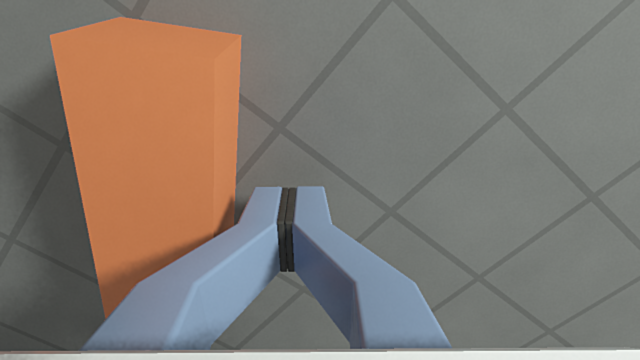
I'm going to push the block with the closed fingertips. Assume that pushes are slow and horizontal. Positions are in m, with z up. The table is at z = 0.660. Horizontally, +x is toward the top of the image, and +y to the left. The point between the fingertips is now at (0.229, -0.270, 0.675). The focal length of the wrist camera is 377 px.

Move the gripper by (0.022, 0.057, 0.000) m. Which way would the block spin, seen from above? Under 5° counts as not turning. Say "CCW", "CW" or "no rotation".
CCW

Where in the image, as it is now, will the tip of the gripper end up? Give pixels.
(102, 151)

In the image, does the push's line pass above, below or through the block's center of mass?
Above it

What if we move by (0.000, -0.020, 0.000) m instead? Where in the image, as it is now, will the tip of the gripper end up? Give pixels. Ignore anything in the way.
(350, 210)
